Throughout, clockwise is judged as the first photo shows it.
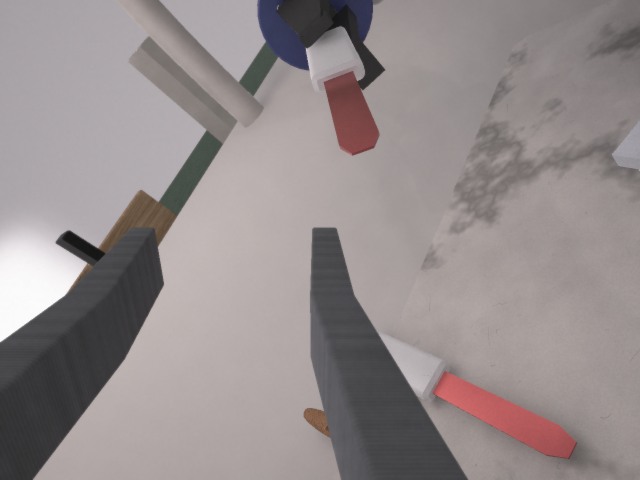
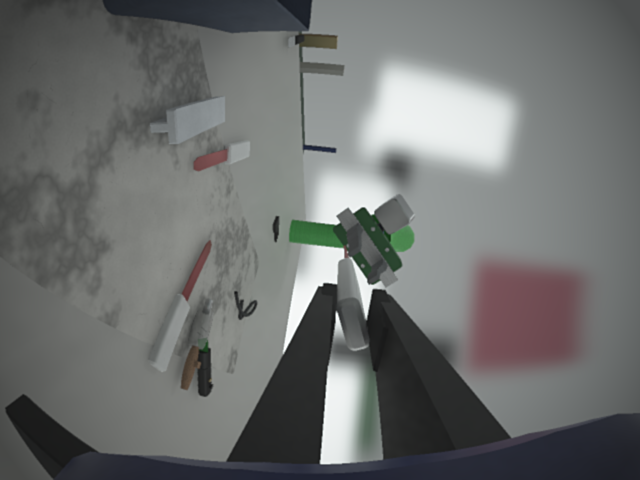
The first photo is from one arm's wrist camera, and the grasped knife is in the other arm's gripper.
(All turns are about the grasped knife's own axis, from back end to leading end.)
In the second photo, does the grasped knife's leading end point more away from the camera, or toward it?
away
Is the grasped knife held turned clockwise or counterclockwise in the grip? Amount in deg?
23° clockwise
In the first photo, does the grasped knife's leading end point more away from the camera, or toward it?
toward
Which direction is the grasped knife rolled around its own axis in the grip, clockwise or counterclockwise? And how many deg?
23° clockwise
